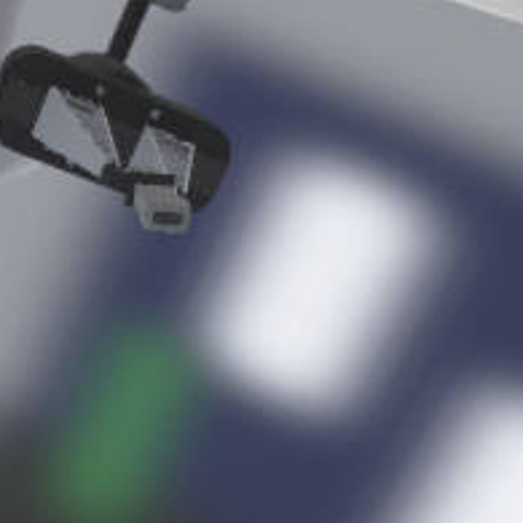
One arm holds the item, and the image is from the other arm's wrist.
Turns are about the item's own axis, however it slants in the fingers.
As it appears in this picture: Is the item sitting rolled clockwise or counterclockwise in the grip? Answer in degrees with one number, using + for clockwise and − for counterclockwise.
-17
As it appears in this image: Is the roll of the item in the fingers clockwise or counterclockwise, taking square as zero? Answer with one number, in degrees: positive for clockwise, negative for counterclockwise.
-17
